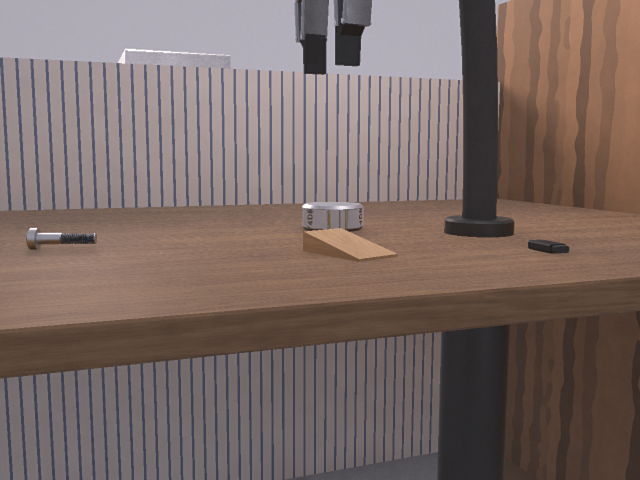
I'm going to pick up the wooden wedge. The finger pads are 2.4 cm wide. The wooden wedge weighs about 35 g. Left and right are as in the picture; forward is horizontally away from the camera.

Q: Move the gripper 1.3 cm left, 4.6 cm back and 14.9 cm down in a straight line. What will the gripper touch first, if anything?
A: Nothing
